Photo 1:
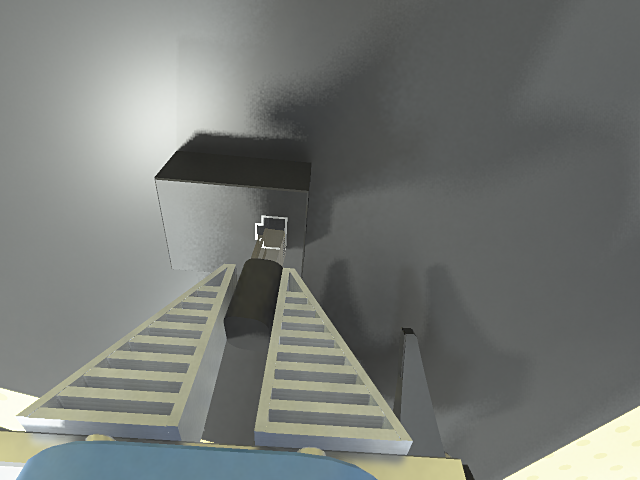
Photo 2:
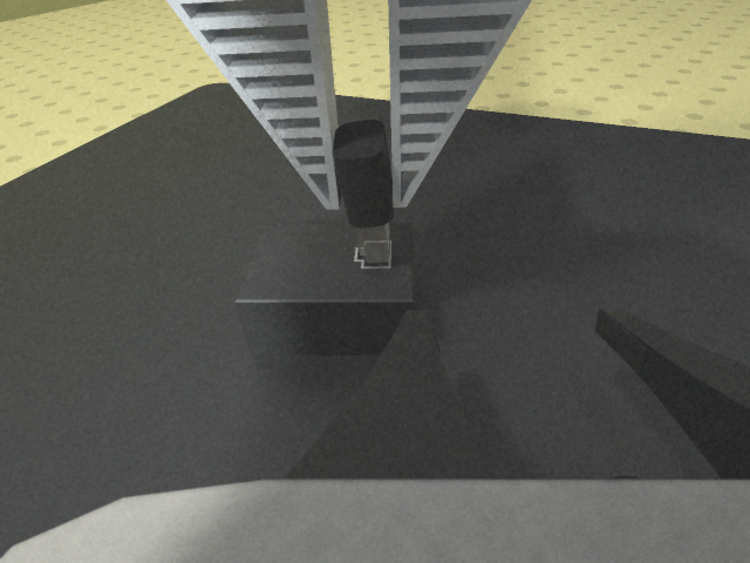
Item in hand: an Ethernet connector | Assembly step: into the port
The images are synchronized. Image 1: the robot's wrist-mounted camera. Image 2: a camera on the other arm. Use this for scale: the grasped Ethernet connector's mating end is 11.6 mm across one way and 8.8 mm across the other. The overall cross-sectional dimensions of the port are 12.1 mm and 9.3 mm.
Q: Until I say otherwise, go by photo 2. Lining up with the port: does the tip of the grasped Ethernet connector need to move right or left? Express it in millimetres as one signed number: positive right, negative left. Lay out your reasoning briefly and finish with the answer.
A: Tip at (379, 248), port at (376, 254)
Gap along the axis ≈ 2.9 mm
Pushed straight in, it lands at (379, 256)
Its miss has a component of 2.7 px right
Scale that way ≈ 3.41 px/mm
Offset = 2.7 / 3.41 = 0.8 mm
Answer: -0.8

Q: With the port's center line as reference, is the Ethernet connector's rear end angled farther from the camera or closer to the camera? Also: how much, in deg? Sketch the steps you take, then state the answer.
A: If it were straight, the Ethernet connector would be seen about 54° from end-on
It's seen about 46° from end-on
Its rear end leans 54 - 46 = 8° closer to the camera, so its tip points farther from the camera
Answer: Closer, 8 degrees

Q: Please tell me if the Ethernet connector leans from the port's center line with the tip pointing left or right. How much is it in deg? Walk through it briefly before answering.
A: Tip at (379, 248)
30 mm back along its center line: (362, 160)
If it were straight, that would be at (374, 150)
The difference has a component of 12.4 px left
At about 4.07 px/mm, that's 12.4 / 4.07 = 3.0 mm
Its rear end leans asin(3.0 / 30) = 6° that way, so its tip points right
Answer: Right, 6 degrees

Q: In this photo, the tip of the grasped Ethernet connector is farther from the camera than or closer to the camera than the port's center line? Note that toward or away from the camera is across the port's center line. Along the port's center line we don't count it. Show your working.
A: Photo 2: tip at (379, 248), port at (376, 254)
Photo 1: tip at (275, 241), port at (274, 233)
Let g be the gap along the axis, d the offset away from photo 2's camera, and s the offset to the right in photo 2
s ≈ 0.8 mm
In photo 2 it looks 1.5 mm out along the axis: 0.81 g + 0.59 d = 1.5
In photo 1 it looks 2.7 mm out along the axis: 0.59 g - 0.79 d - 0.18 s = 2.7
Solving: g = 2.9 mm, d = -1.4 mm
Answer: Closer
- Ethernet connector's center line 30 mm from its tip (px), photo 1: (252, 316)
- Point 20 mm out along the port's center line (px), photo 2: (373, 193)
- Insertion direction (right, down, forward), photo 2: [0.06, 0.76, 0.65]
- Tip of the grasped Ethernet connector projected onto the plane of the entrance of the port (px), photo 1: (276, 236)
